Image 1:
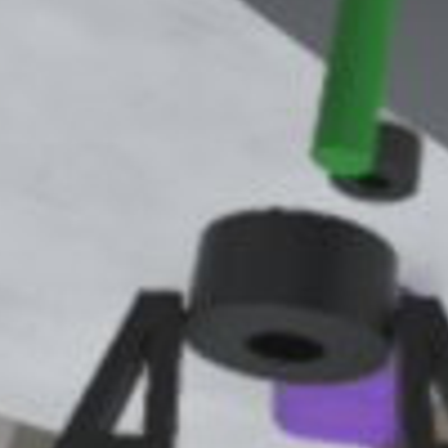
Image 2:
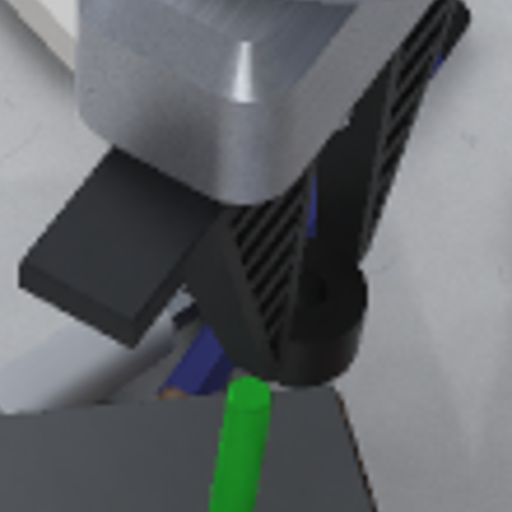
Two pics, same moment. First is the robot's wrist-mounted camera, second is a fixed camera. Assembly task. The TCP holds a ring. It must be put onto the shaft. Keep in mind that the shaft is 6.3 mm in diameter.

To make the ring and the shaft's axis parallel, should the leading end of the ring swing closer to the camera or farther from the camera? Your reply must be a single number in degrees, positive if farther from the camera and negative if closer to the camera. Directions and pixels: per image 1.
-2
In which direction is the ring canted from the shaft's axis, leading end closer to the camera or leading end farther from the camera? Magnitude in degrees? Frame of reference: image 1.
Farther, 2 deg
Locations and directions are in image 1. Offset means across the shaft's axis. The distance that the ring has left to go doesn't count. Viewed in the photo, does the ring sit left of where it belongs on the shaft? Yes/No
Yes
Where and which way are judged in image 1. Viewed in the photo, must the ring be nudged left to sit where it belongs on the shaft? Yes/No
No
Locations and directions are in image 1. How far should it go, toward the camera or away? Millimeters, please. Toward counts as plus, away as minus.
-3.6 mm
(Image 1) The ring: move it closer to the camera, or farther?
Farther
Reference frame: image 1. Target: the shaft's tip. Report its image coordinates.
(340, 162)
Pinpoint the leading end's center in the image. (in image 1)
(298, 252)
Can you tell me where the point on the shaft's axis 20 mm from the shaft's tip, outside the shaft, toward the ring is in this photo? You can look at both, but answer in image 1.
(310, 335)
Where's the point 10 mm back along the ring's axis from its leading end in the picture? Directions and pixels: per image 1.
(285, 345)
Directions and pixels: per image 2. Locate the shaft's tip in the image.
(251, 393)
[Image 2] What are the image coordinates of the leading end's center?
(292, 334)
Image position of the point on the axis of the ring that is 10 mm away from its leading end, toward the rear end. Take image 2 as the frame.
(300, 289)
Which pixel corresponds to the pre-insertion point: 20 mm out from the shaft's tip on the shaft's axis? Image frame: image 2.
(266, 299)
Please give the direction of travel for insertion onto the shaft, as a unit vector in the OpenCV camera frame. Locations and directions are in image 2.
[-0.02, 0.75, 0.67]
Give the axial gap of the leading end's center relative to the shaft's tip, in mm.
13.0 mm
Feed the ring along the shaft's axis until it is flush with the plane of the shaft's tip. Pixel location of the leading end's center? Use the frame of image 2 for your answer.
(281, 395)
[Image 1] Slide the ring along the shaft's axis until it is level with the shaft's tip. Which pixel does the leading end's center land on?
(319, 141)
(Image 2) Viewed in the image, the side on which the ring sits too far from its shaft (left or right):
Right
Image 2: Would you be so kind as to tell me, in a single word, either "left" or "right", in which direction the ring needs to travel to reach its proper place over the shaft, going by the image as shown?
left
